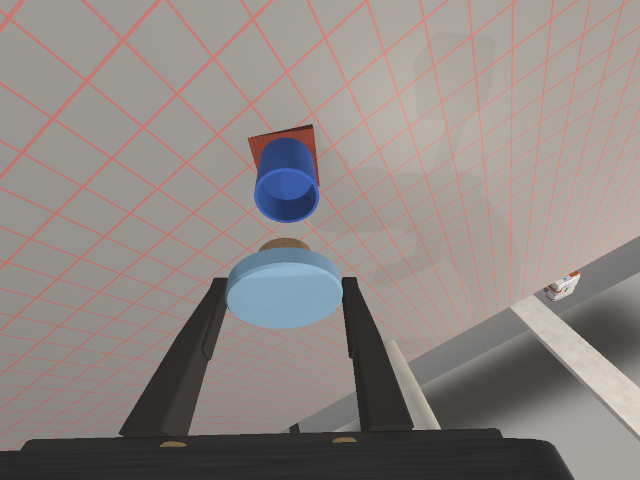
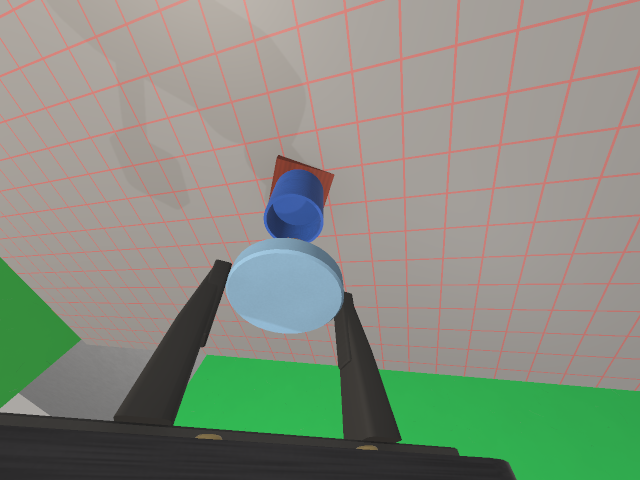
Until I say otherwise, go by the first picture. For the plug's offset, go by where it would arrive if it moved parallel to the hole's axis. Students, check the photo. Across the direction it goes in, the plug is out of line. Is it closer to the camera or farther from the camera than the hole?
Farther
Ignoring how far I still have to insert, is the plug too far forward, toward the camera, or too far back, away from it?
It's too far back.
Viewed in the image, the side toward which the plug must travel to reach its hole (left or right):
Right
